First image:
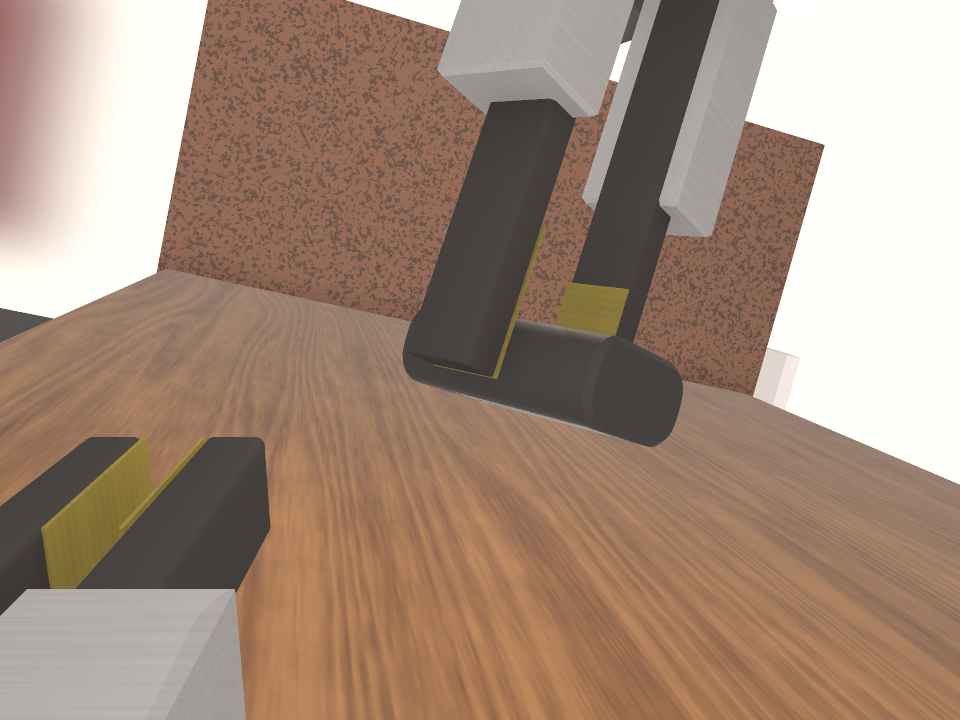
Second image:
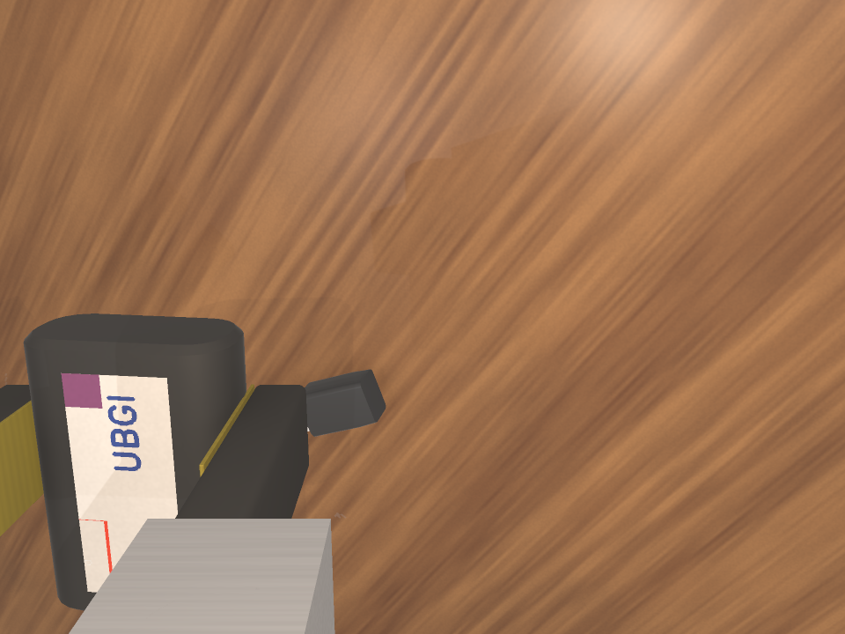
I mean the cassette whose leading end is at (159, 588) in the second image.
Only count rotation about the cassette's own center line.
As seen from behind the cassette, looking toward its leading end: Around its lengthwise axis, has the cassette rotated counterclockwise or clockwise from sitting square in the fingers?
clockwise
